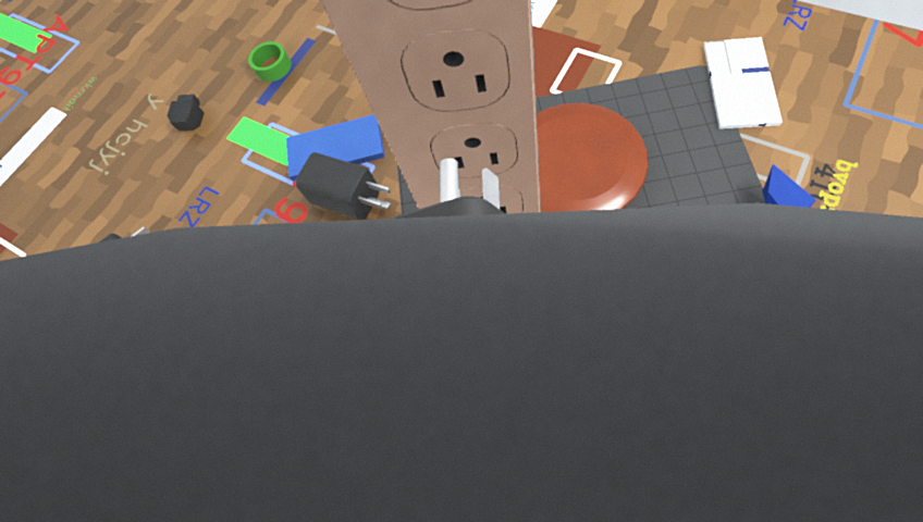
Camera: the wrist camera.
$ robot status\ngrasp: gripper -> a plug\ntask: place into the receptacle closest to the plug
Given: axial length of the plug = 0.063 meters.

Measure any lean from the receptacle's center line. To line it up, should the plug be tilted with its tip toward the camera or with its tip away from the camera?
Tilt it 3° with its tip away from the camera.

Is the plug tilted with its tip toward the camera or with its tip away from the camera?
It's tilted 3° with its tip toward the camera.

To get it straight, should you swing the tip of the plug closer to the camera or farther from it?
farther

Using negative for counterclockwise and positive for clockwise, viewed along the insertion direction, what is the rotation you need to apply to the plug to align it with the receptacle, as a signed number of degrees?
+23°

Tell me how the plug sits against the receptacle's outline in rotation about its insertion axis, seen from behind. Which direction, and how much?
Counterclockwise, 23 degrees

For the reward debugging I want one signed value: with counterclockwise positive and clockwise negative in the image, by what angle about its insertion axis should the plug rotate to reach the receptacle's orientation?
-23°

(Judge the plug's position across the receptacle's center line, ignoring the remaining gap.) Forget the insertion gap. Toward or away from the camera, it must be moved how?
Toward the camera
